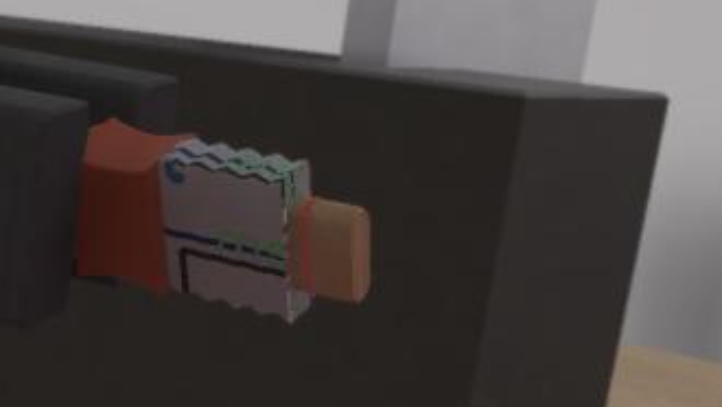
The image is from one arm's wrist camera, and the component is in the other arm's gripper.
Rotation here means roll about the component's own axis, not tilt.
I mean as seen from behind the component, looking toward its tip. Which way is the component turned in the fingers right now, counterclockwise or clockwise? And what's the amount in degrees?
20° clockwise
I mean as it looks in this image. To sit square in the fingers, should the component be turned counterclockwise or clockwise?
Clockwise
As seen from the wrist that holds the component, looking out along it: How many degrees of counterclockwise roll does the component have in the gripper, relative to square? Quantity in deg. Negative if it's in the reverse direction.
-20
